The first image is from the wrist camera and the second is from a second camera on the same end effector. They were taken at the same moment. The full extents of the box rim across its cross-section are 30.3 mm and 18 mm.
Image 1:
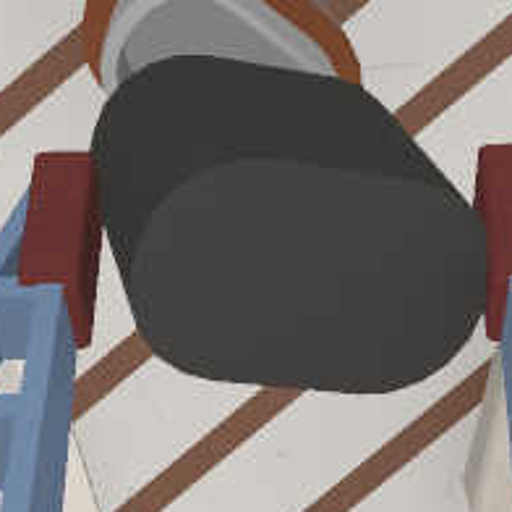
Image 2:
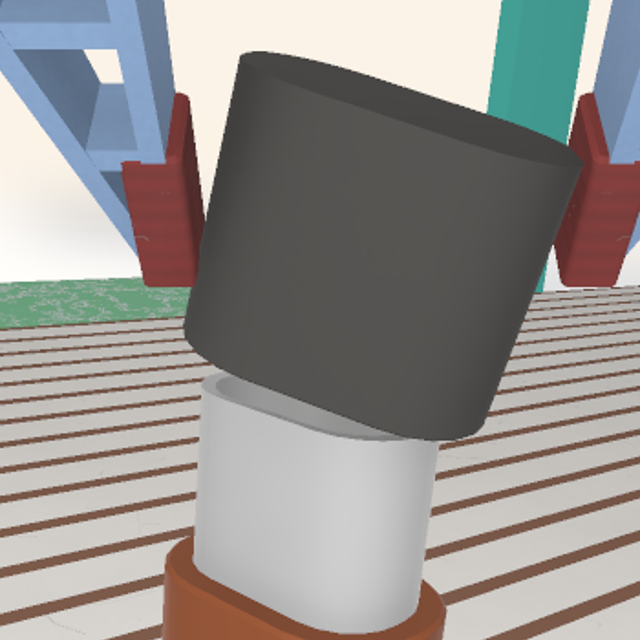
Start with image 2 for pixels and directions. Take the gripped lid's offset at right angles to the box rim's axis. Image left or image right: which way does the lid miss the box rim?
Image right
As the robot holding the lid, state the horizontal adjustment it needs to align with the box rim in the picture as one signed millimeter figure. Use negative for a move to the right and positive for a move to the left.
+1.6 mm
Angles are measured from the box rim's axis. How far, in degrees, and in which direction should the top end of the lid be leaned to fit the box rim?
10° to the left
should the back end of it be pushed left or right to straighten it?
left
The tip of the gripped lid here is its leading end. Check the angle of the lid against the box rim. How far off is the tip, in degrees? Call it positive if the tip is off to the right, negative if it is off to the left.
-10°
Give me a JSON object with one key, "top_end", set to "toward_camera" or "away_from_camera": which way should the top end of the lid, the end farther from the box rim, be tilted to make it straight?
{"top_end": "away_from_camera"}
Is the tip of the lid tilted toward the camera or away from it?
away
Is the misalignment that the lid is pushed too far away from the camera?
No
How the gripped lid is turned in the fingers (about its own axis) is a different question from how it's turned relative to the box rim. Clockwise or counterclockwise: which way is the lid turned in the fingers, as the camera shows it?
clockwise
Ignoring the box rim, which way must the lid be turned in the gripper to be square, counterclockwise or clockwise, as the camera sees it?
It must be turned counterclockwise in the gripper.
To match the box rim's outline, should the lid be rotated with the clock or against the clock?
with
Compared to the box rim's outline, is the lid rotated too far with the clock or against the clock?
against
